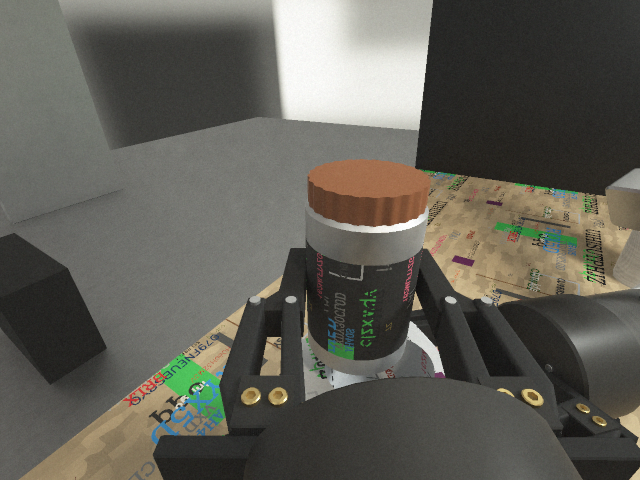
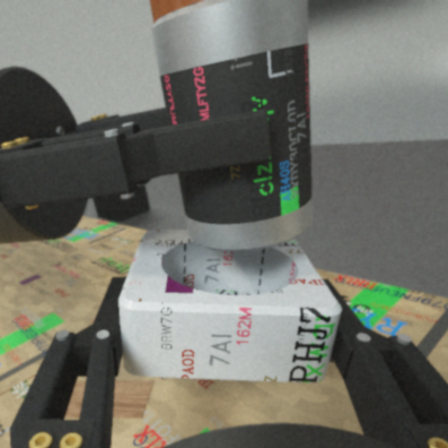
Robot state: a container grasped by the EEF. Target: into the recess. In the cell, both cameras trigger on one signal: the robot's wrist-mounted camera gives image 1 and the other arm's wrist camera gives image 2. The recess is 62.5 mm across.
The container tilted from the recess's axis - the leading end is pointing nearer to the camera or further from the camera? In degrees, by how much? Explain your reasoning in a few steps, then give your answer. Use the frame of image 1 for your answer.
If it were straight, the container would be seen about 55° from end-on
It's seen about 45° from end-on
Its rear end leans 55 - 45 = 10° nearer to the camera, so its leading end points further from the camera
Answer: Further, 10°
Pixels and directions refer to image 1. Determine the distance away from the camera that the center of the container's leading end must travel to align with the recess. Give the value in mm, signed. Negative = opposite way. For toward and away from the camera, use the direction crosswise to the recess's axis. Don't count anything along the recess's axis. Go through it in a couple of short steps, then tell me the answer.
Image 1: leading end at (356, 337), recess at (378, 364)
Image 2: leading end at (248, 227), recess at (228, 262)
Let g be the gap along the axis, d the offset away from image 1's camera, and s the offset to the right in image 1
s ≈ -12.3 mm
In image 1 it looks 14.3 mm out along the axis: 0.78 g + 0.63 d + 0.02 s = 14.3
In image 2 it looks 8.2 mm across the axis (right is positive): 0.98 d - 0.21 s = 8.2
Solving: g = 14.0 mm, d = 5.7 mm
Answer: -5.7
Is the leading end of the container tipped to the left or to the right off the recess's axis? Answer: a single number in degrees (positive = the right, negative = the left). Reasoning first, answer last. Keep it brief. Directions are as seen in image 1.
Leading end at (356, 337)
50 mm back along its center line: (361, 266)
If it were straight, that would be at (352, 258)
The difference has a component of 8.8 px to the right
At about 1.9 px/mm, that's 8.8 / 1.9 = 4.6 mm
Its rear end leans asin(4.6 / 50) = 5° that way, so its leading end points to the left
Answer: -5
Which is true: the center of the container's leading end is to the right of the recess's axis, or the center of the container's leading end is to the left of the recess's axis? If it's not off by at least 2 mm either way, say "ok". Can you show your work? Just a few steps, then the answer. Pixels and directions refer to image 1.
Leading end at (356, 337), recess at (378, 364)
Gap along the axis ≈ 14.1 mm
Pushed straight in, it lands at (356, 357)
Its miss has a component of 21.0 px to the left
Scale that way ≈ 1.7 px/mm
Offset = 21.0 / 1.7 = 12.4 mm
Answer: Left
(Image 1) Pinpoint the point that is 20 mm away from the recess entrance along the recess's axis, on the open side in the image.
(377, 334)
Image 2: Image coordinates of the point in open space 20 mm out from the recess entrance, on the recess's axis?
(231, 221)
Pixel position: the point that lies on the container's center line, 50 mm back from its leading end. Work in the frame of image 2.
(236, 113)
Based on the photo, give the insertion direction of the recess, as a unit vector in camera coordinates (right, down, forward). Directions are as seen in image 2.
[-0.01, 0.90, 0.43]
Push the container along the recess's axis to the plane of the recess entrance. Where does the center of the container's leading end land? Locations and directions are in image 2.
(246, 254)
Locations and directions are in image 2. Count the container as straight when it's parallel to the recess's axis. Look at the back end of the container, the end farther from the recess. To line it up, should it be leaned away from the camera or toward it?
Away
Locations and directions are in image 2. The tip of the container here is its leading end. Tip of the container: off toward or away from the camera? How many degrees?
Away, 3°
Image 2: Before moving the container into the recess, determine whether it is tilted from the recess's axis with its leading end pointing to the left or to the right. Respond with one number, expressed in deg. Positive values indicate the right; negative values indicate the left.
11
